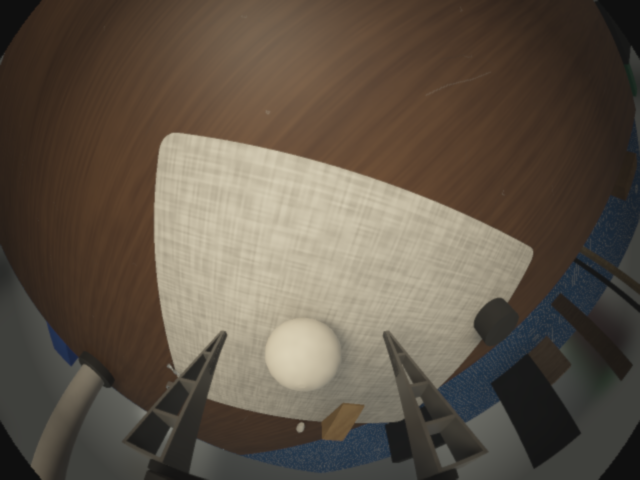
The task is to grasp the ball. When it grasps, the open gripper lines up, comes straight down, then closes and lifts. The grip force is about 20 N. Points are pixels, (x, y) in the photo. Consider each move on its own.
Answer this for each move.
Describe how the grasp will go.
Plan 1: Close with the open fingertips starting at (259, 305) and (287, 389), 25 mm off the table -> A finger catches its edge, and pushes it aside.
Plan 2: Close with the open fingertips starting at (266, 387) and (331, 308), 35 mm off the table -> It's held firmly, and lifts cleanly.
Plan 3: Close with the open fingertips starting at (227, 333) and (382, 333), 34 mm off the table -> A finger catches its edge, and pushes it aside.
